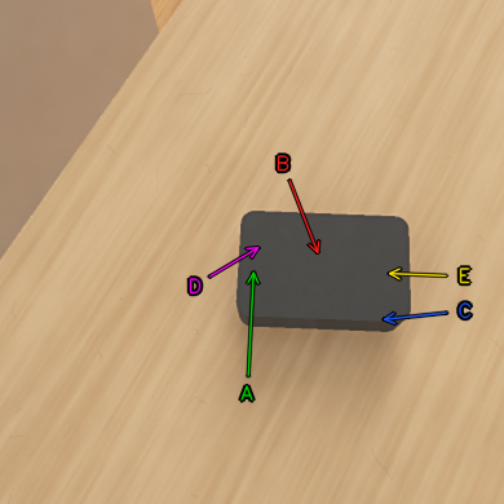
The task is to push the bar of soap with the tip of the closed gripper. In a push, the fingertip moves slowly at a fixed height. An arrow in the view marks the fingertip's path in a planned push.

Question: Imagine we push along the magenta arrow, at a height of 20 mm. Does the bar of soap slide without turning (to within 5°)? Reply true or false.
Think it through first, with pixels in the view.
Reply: The push goes from [209, 276] to [257, 247].
In the view, it goes mostly right.
The center of mass is at [321, 272]. Projected to the push's height, it's at [323, 268].
The push's line passes above the center of mass.
Pushing right, above the center of mass, turns it clockwise.
Answer: false
